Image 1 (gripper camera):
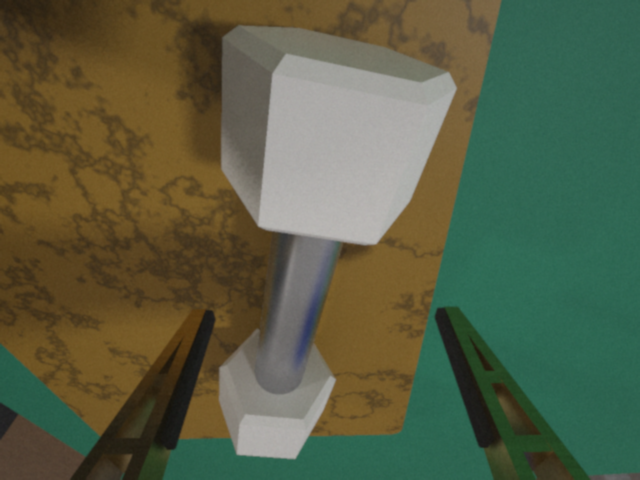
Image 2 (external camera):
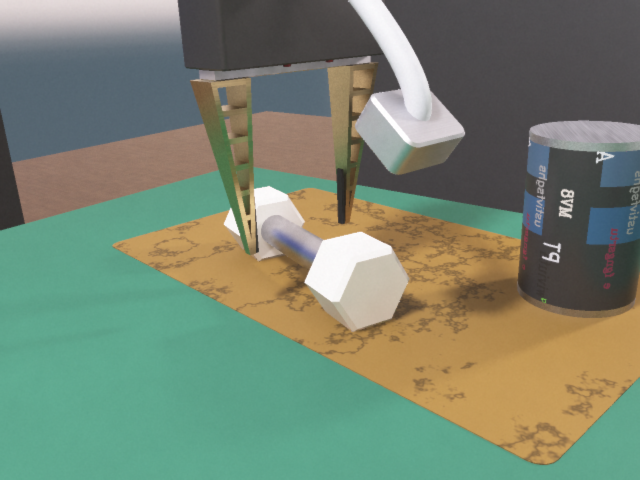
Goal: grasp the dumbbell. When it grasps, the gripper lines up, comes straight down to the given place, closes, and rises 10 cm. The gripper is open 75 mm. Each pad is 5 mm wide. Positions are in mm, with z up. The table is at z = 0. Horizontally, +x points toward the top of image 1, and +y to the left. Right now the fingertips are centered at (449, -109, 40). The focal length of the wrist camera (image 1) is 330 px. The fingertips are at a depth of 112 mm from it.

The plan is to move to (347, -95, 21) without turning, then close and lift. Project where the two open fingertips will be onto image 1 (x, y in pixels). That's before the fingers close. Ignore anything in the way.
(233, 404) and (363, 403)

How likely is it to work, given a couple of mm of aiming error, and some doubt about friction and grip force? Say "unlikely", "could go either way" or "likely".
unlikely

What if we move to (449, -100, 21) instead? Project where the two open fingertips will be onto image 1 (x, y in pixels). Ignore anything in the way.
(202, 276) and (397, 274)
